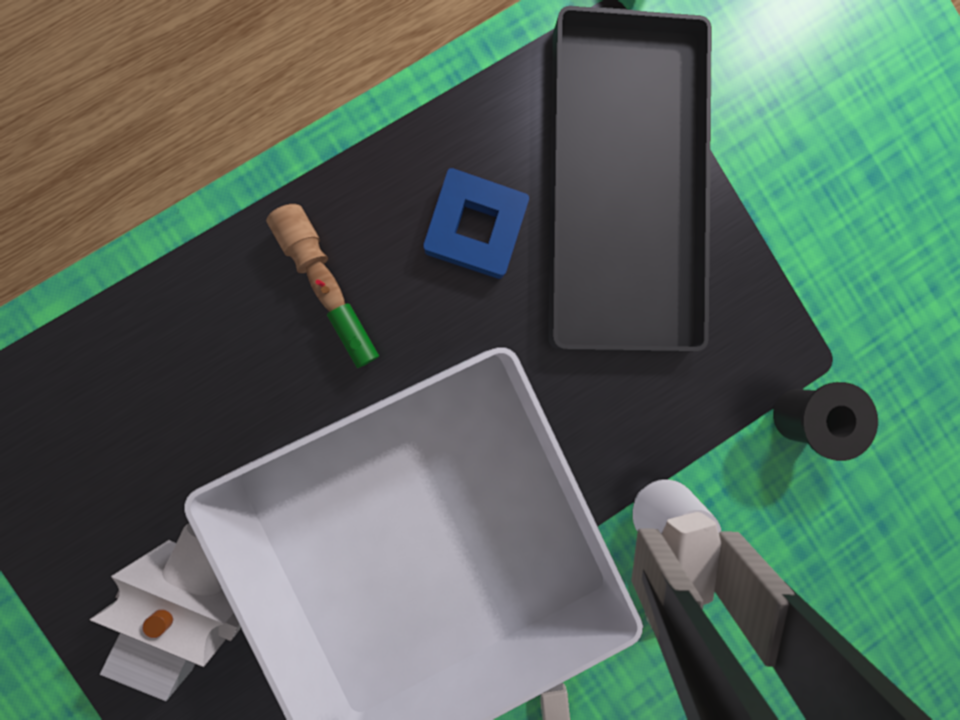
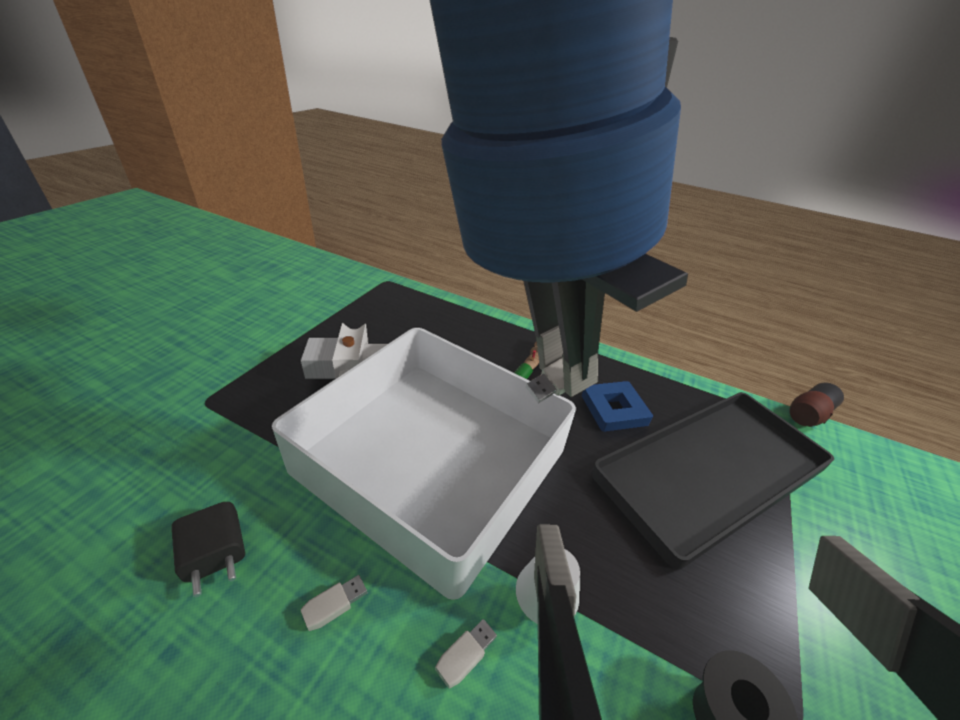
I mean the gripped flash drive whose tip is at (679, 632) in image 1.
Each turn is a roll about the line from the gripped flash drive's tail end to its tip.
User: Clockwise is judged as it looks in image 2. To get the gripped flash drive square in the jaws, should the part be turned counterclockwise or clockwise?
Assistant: Counterclockwise
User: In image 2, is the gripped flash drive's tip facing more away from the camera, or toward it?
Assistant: Toward
